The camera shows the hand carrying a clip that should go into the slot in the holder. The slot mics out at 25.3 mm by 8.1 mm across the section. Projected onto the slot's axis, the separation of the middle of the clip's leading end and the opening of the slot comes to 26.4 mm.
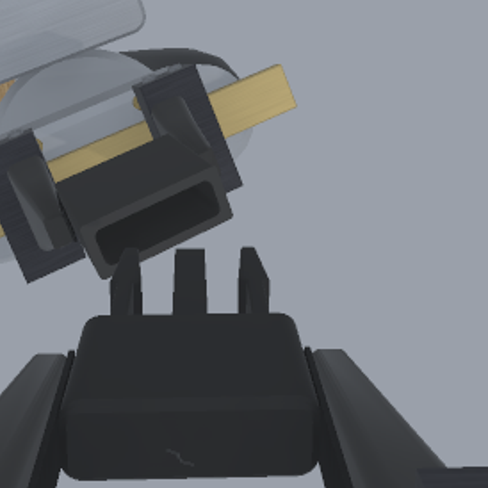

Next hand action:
Swing the clip's back end 18 degrees right, pivoting on its tip. Turn it 20 degrees counterclockwise, as seen from its back end. Shift the clip 2.3 mm right and 1.2 mm down in the image. Then push it straight in.
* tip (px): (189, 266)
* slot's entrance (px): (159, 222)
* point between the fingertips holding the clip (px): (190, 375)
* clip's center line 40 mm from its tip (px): (190, 404)
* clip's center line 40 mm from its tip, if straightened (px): (295, 388)
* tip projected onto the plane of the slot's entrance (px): (148, 218)
